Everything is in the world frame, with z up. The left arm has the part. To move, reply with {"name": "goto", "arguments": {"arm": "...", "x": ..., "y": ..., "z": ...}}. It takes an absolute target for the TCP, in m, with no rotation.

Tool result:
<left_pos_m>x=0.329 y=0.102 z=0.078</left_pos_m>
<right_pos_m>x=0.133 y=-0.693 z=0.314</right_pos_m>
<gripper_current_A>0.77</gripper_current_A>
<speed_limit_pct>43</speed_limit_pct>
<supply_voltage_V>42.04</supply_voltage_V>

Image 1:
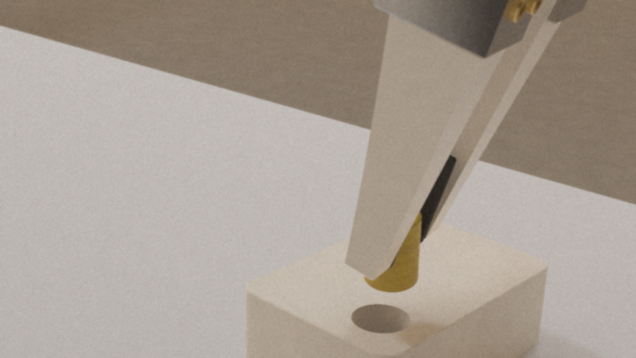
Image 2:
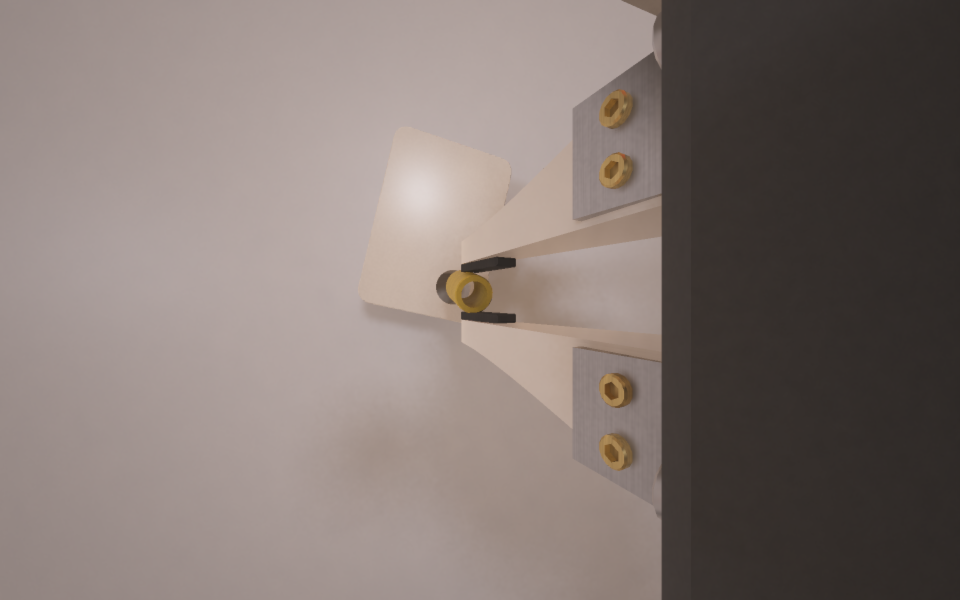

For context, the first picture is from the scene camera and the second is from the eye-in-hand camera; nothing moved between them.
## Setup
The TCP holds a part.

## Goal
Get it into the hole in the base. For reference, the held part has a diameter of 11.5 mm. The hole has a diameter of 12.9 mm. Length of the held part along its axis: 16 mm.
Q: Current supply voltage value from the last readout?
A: 42.04 V
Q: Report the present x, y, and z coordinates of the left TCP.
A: x=0.329 y=0.102 z=0.078
